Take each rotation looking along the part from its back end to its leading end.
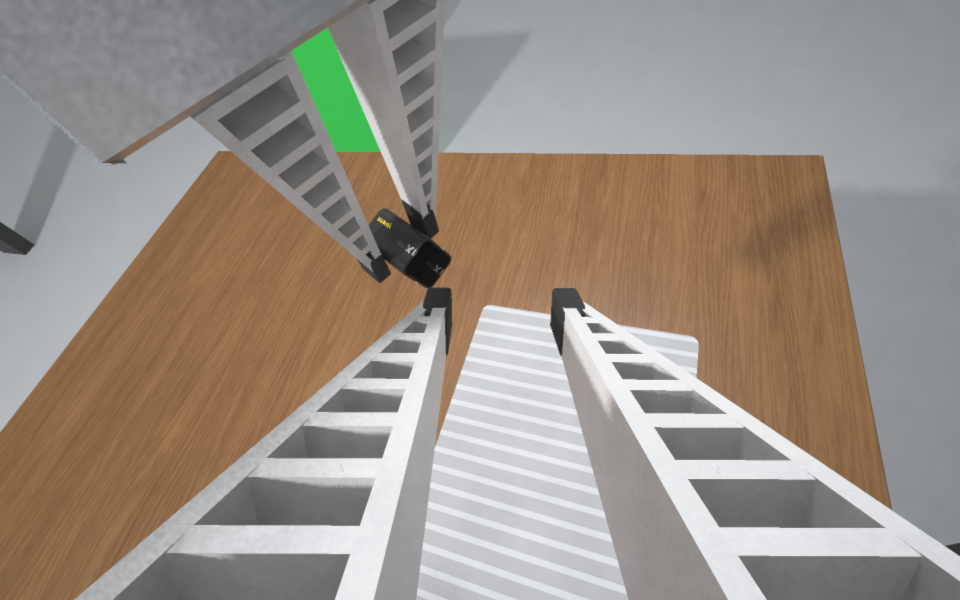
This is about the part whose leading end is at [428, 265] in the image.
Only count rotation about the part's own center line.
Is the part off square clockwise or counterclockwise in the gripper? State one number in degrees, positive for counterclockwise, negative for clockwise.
-19
